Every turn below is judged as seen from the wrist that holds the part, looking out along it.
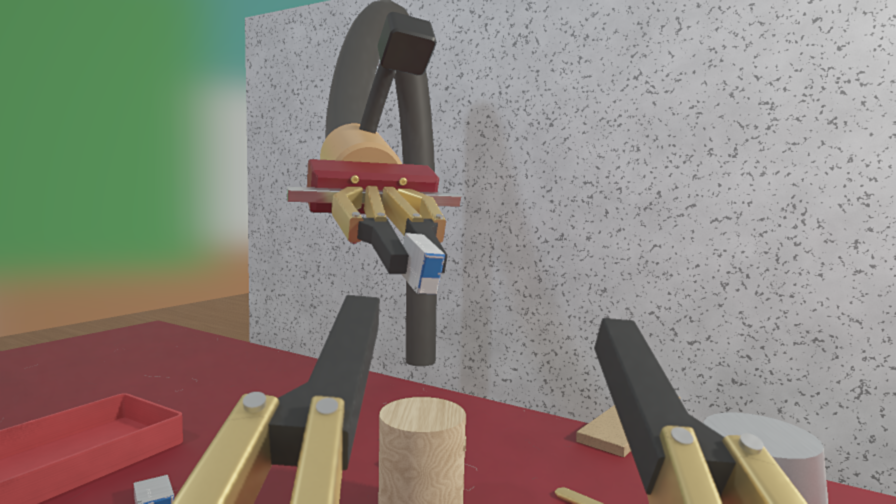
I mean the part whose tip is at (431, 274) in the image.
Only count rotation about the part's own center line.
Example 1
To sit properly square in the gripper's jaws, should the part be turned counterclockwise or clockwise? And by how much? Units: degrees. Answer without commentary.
Clockwise, 5°
